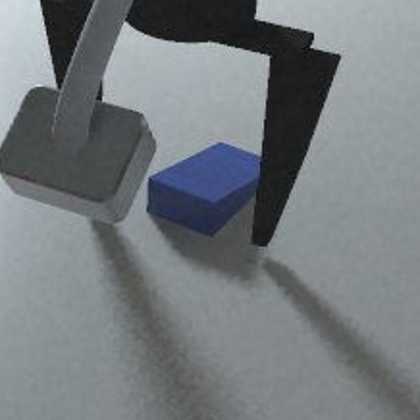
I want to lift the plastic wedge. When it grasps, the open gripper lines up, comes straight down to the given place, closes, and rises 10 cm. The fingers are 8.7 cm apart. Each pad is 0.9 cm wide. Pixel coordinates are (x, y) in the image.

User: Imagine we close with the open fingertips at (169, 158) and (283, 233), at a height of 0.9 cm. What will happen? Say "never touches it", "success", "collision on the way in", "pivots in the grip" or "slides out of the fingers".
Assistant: success
